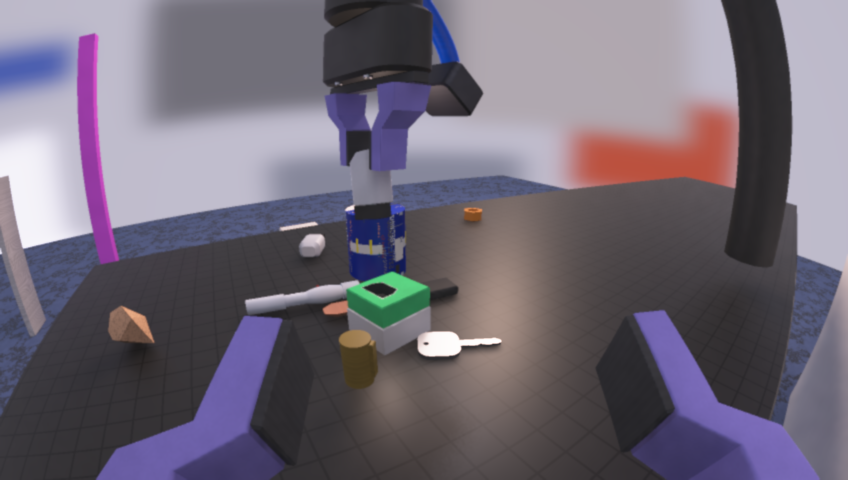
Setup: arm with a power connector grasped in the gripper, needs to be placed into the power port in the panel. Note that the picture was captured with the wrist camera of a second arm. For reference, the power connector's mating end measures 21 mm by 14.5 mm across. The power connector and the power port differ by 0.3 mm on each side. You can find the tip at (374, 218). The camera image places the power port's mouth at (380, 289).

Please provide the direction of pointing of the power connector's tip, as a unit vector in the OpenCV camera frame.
[0.09, 0.99, 0.14]

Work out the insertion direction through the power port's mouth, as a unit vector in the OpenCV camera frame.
[0.00, 0.95, 0.32]

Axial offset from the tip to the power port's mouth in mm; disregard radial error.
48 mm

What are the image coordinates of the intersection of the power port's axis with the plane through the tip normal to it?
(377, 217)

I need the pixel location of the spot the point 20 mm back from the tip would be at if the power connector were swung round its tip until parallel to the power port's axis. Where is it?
(373, 185)

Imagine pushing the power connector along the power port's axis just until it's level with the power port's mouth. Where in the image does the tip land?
(378, 290)

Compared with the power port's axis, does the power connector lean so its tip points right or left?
right

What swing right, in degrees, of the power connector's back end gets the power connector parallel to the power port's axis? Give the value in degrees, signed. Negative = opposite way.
+4

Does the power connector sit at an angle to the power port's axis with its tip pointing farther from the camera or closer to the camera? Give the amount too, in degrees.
11° closer

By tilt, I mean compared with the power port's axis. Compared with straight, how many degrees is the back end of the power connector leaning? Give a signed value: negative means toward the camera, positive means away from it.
+11°

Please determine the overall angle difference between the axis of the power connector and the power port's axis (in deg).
12
